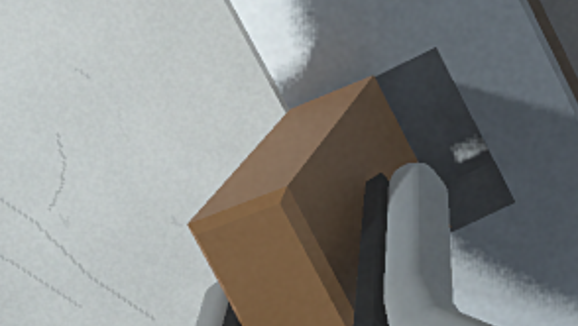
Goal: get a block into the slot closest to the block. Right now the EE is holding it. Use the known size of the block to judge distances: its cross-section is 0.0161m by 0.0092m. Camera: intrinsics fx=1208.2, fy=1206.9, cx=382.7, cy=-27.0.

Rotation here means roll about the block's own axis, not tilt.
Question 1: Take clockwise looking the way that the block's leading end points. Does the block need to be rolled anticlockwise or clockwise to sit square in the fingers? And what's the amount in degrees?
anticlockwise, 8.1 degrees
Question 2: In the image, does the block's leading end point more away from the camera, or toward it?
away
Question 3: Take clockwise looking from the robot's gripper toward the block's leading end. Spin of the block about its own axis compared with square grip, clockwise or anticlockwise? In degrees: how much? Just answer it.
clockwise, 8.1 degrees
